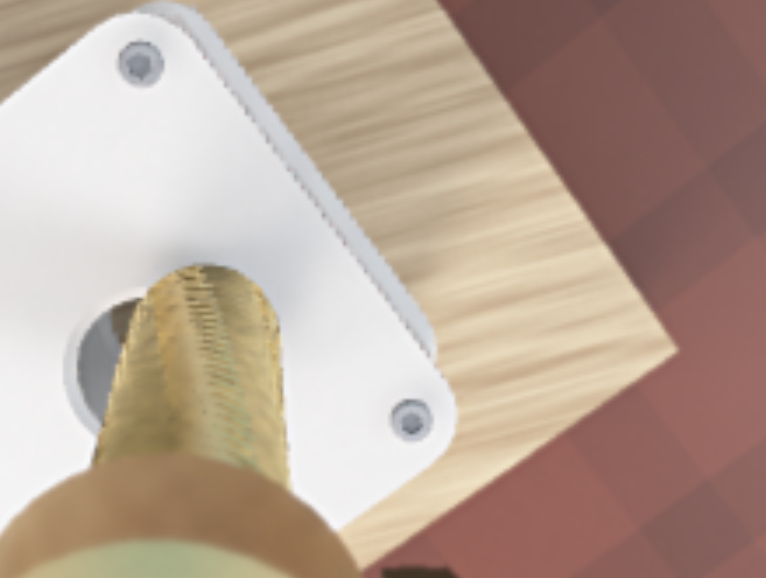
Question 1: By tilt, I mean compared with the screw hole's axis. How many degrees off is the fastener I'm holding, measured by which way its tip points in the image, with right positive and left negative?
-2°
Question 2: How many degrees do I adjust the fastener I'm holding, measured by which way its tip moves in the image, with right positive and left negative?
2°
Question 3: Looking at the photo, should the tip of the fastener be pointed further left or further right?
It should be pointed further right.
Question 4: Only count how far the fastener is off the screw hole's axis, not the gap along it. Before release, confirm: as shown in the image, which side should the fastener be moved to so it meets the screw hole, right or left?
Left
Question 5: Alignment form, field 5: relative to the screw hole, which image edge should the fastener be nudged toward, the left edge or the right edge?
Left edge
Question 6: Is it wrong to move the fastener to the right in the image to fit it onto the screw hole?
Yes
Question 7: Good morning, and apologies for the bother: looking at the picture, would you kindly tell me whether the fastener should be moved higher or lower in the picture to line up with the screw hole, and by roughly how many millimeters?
Lower, by 5 mm
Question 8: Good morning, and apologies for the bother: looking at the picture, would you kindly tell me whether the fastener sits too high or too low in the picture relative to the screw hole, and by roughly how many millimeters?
Too high, by 5 mm
